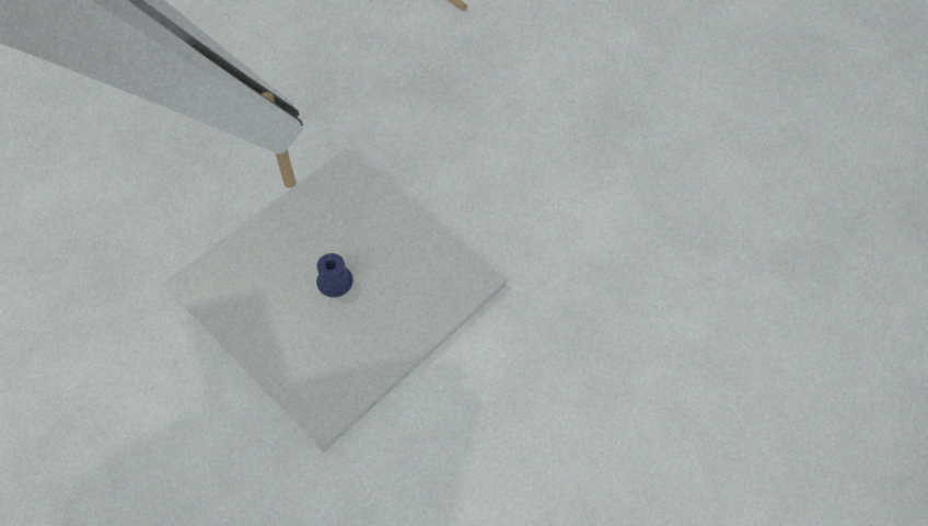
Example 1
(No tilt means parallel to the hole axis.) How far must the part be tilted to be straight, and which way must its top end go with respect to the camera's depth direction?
17 degrees, top end toward the camera

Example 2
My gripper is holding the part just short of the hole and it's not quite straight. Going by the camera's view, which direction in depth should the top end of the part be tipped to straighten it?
Toward the camera

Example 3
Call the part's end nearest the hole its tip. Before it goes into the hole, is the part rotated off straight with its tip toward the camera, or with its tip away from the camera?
It's rotated with its tip toward the camera.

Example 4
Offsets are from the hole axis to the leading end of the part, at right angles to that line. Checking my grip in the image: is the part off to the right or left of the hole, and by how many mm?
Left, 6 mm

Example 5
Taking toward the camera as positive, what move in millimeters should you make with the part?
-8 mm
